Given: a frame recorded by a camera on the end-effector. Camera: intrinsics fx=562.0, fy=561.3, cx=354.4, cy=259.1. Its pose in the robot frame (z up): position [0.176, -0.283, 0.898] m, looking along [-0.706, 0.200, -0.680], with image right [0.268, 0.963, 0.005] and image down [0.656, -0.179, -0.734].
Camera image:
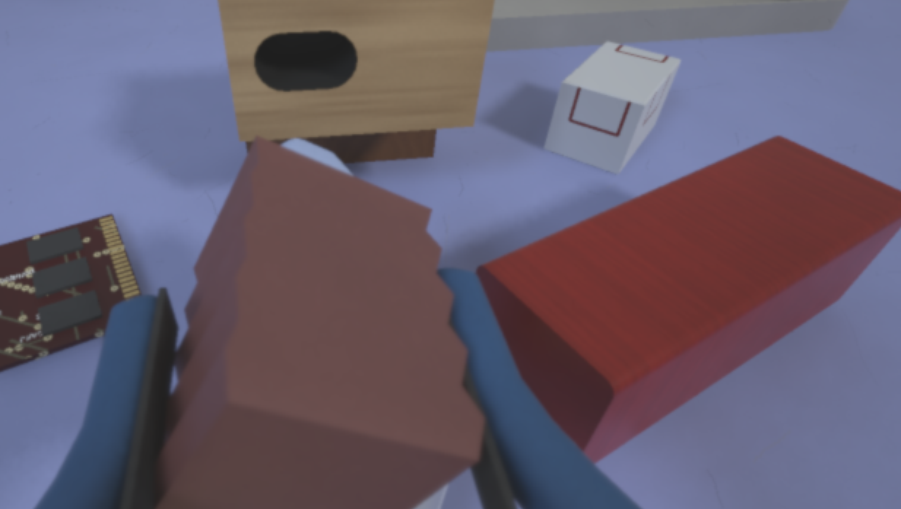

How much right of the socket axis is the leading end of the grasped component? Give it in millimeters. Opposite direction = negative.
-2.2
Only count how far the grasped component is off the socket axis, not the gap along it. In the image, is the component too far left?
Yes
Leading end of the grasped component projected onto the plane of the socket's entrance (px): (296, 59)
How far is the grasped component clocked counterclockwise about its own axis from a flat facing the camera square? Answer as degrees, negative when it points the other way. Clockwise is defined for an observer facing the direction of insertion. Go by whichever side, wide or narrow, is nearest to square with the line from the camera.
-24.8
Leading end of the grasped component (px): (309, 158)
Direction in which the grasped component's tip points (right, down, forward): [-0.05, -0.68, 0.73]
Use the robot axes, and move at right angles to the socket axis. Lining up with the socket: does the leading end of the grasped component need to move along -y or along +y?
+y
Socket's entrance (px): (306, 62)
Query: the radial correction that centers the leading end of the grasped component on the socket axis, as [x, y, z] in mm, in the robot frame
[0.3, 2.2, -0.7]
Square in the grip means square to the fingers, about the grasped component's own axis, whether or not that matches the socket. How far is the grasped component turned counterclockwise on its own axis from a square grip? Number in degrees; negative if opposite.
-28.1
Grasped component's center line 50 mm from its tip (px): (307, 414)
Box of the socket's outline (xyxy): [254, 30, 357, 91]
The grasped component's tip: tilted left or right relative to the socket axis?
Right
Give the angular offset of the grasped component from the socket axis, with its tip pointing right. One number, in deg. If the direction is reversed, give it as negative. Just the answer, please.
4.6
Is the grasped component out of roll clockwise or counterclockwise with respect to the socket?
Clockwise
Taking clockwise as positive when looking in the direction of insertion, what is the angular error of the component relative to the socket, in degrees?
28.1°
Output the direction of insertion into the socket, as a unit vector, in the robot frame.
[-0.99, 0.14, 0.00]
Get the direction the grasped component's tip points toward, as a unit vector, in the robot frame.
[-0.98, 0.22, 0.00]
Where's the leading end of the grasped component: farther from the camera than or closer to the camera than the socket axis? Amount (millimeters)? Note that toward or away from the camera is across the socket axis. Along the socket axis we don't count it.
Closer, 0.9 mm
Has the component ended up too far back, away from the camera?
No
